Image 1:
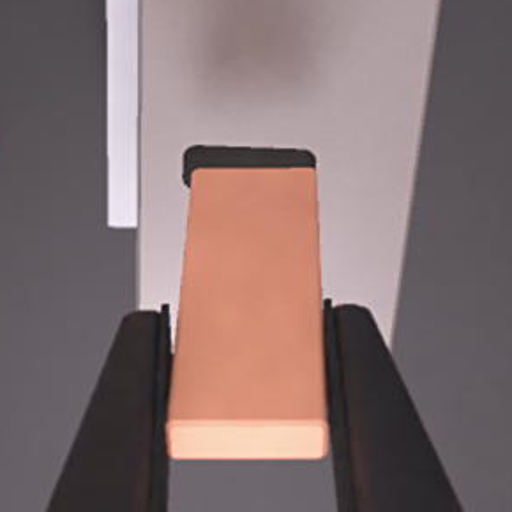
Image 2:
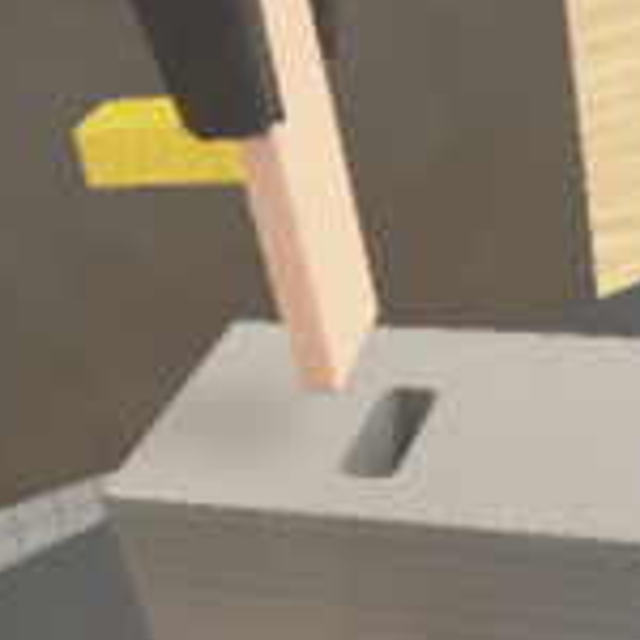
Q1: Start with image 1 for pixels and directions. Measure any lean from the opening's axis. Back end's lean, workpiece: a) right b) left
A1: b

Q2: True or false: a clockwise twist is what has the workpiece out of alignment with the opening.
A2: False

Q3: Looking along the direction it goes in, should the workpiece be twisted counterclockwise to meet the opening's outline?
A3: No.

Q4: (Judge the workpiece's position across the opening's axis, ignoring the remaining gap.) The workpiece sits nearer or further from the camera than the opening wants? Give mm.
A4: Nearer, 4.1 mm.

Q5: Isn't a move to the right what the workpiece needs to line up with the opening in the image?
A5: No

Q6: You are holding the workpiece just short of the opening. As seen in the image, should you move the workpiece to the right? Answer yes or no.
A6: No

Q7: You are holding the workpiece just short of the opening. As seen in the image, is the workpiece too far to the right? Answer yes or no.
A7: Yes
